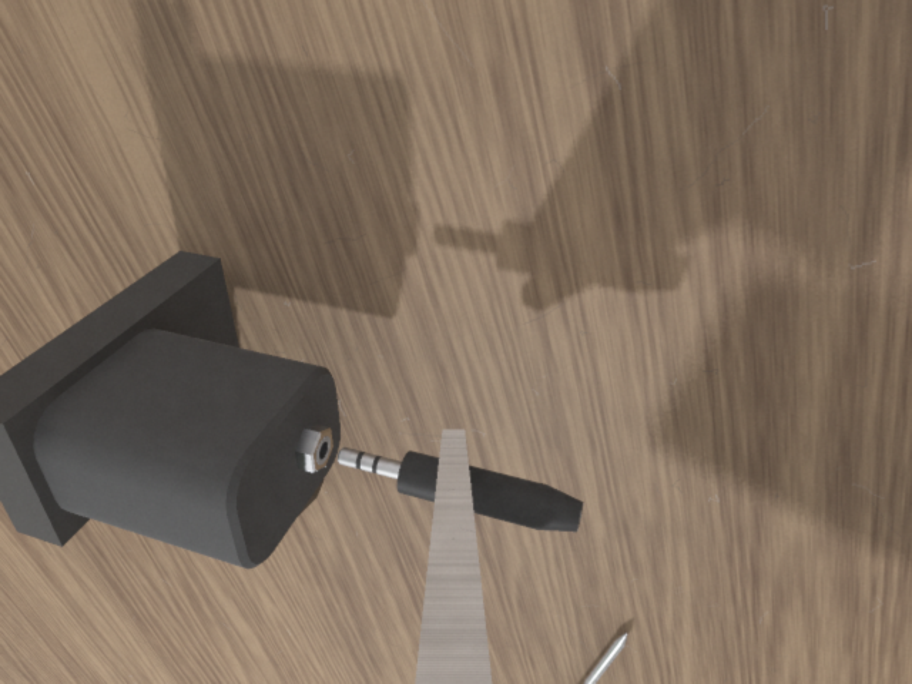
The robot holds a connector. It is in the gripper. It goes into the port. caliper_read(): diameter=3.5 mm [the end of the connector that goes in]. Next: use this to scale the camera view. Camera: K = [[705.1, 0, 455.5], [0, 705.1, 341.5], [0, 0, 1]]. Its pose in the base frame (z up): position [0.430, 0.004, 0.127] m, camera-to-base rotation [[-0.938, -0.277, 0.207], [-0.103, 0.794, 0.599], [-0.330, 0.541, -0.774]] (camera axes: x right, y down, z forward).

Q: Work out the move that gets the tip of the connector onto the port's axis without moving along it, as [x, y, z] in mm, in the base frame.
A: [0.0, 0.0, 0.0]
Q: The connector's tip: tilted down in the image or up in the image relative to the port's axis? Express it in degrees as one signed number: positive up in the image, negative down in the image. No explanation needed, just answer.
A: 0
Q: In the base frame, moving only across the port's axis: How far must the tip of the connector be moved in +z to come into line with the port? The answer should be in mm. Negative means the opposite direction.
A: 0.0
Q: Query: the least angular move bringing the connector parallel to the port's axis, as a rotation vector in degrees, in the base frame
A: [0, 0, 0]
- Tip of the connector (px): (340,454)
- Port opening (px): (323,450)
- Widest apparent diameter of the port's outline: 19 px
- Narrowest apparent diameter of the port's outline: 8 px
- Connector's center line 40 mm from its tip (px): (536,505)
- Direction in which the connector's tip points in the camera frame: [-0.94, -0.19, 0.27]
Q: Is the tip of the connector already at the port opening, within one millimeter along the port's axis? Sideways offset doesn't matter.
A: No
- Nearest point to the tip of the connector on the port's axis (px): (340,454)
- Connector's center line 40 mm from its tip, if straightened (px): (535,506)
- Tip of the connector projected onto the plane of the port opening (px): (323,450)
